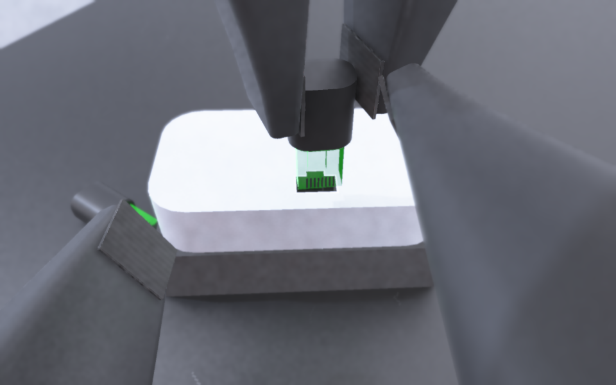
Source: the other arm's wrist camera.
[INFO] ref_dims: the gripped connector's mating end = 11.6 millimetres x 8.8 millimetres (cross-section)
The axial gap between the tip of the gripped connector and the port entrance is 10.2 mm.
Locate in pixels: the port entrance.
(316, 184)

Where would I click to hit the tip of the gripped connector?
(318, 179)

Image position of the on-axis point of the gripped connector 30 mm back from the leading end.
(319, 82)

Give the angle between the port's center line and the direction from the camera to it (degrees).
46°

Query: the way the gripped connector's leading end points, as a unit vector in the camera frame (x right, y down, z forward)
[0.01, 0.70, 0.72]

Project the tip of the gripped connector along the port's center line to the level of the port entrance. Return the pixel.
(317, 205)

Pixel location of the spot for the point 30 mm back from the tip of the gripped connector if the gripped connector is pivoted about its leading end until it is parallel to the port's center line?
(323, 81)

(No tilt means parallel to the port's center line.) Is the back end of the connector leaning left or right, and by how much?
Left, 2°

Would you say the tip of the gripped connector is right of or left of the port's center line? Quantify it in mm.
Right, 0.7 mm

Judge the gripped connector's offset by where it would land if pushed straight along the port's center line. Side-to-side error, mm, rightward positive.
0.7 mm

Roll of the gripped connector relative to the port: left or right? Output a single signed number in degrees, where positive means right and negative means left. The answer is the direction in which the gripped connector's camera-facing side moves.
3

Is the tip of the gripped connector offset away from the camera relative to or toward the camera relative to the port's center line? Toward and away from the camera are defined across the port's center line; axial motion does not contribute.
Toward

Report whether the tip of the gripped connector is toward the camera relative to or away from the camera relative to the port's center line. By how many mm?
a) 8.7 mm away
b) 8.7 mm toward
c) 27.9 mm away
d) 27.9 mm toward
b
